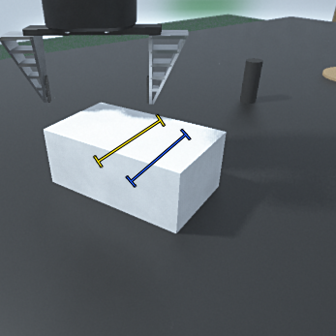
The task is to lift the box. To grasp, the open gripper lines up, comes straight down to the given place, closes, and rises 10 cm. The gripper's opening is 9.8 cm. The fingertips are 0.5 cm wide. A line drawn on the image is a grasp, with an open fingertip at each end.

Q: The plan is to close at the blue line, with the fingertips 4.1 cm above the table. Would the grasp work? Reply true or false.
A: true
